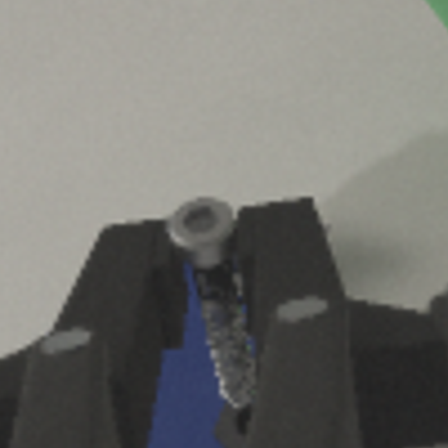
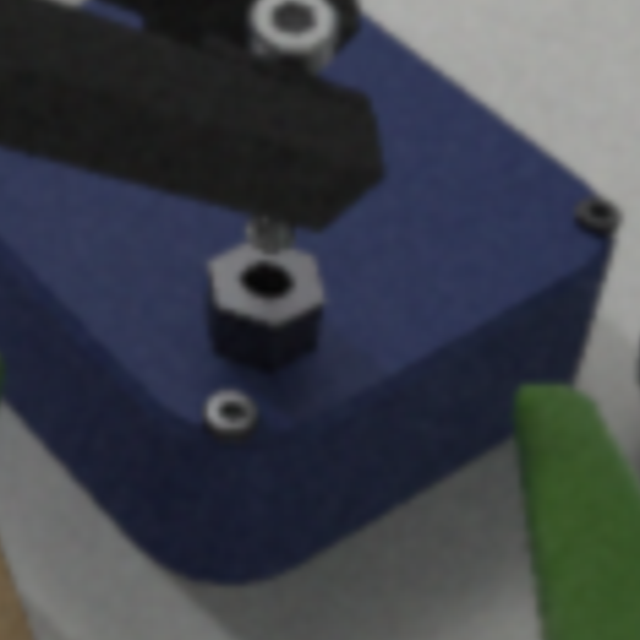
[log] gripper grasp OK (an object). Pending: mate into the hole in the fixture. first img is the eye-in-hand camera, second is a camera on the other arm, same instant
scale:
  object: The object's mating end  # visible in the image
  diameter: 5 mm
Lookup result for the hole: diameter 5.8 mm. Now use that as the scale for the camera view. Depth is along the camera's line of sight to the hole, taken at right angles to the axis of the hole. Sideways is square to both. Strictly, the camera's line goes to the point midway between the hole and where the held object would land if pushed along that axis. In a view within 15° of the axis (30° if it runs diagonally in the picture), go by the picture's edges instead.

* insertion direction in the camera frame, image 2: [-0.09, 0.82, 0.57]
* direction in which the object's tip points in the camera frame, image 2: [-0.05, 0.67, 0.74]

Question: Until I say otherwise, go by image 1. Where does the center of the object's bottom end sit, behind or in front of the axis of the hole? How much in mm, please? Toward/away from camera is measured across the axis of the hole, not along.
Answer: 0.3 mm in front
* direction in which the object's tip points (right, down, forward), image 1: [0.20, 0.63, 0.75]
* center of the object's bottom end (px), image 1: (240, 391)
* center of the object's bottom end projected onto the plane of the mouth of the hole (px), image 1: (257, 419)
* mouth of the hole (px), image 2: (266, 280)
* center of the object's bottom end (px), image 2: (271, 236)

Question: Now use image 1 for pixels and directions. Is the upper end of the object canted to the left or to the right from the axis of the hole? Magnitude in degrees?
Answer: 11° right
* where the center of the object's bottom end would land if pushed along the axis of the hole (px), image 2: (265, 282)
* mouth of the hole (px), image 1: (255, 418)

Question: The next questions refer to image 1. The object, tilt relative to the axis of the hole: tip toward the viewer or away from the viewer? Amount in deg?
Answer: 8° away

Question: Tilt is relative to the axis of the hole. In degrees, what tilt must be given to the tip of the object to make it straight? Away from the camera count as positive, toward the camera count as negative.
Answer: -8°
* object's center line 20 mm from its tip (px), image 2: (283, 114)
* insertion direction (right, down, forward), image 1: [0.41, 0.62, 0.67]
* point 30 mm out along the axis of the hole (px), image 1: (170, 278)
